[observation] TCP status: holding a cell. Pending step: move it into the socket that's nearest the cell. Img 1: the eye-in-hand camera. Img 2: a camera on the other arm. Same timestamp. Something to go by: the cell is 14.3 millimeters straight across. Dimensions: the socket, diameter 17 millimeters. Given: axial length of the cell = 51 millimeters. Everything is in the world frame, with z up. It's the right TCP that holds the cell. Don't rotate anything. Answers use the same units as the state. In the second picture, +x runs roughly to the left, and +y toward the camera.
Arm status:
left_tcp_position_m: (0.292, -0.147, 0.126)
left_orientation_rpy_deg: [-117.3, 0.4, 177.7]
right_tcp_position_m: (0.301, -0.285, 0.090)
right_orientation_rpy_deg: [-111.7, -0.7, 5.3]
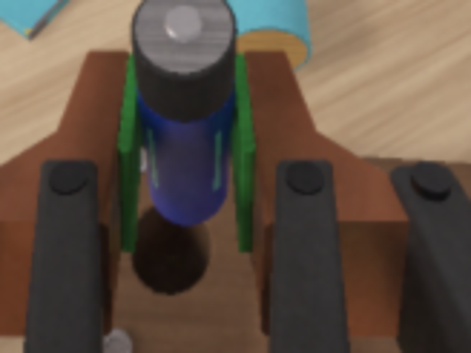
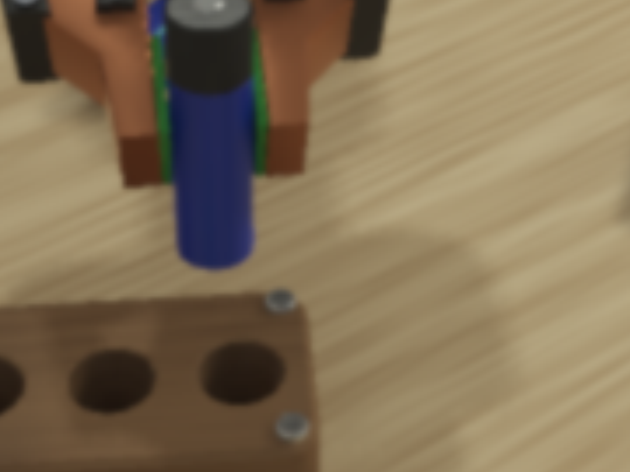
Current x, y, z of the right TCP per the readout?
(0.301, -0.285, 0.090)
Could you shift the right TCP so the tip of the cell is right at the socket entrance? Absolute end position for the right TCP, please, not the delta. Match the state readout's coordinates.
(0.298, -0.284, 0.057)
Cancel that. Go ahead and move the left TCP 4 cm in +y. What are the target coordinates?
(0.292, -0.107, 0.126)
